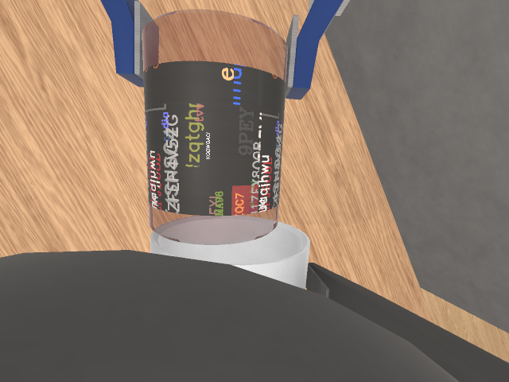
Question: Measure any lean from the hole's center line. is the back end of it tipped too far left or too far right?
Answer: left
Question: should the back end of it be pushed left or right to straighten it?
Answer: right
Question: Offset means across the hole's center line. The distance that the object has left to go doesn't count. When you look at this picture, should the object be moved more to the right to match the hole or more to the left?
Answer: right
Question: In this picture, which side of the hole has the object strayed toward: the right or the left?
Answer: It has strayed toward the left.
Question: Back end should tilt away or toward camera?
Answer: away
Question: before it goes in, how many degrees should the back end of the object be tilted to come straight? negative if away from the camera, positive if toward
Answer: -2.2°
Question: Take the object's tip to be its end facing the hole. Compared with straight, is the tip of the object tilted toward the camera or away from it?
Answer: The tip is tilted 2.2° away from the camera.
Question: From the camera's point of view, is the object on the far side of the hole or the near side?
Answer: The far side
